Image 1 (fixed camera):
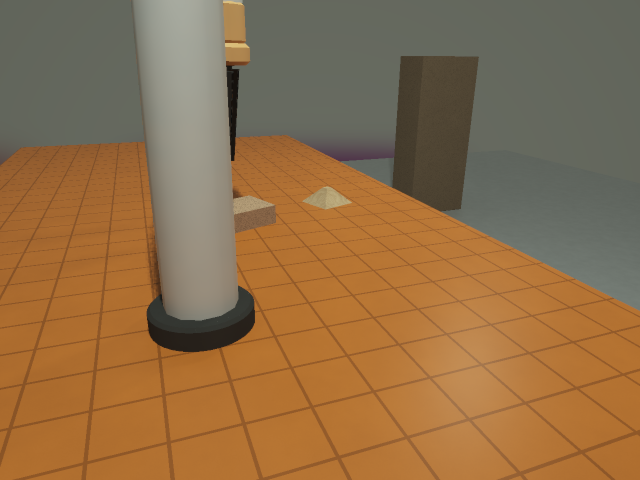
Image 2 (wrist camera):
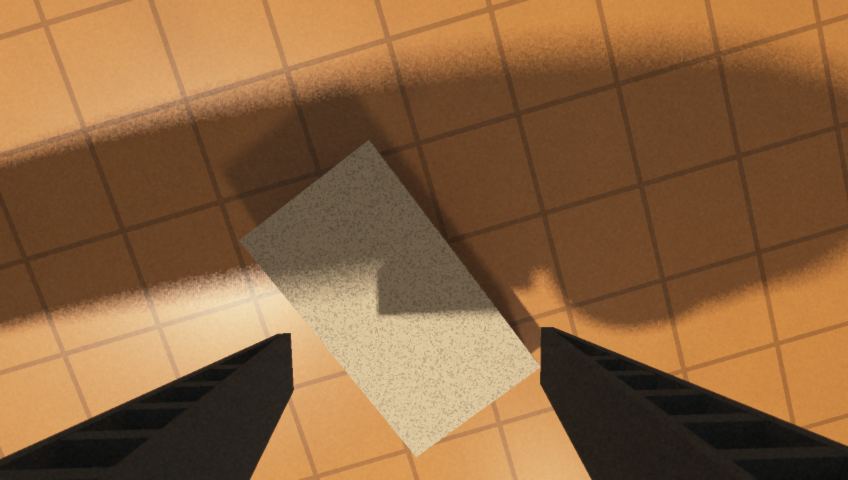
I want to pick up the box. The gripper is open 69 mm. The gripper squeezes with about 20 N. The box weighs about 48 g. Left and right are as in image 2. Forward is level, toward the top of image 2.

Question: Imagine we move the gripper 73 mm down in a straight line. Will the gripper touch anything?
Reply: Yes
